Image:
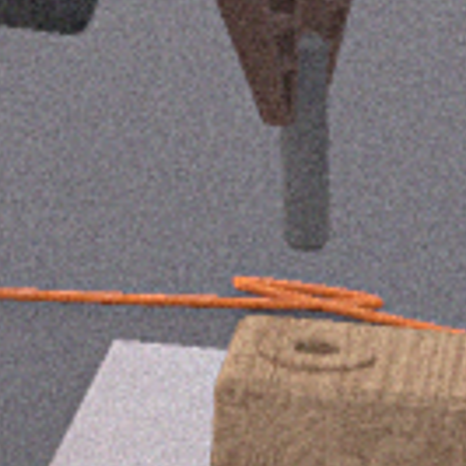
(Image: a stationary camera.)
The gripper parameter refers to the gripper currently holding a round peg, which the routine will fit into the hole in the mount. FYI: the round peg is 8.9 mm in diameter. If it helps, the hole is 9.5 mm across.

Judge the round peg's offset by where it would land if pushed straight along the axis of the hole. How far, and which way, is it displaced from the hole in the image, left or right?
3.1 mm left

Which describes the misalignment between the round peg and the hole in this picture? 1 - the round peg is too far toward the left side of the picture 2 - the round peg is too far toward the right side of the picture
1

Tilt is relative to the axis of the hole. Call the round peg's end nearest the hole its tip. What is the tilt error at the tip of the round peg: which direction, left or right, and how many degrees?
Right, 5°

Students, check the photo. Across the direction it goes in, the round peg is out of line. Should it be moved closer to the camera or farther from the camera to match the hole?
Farther
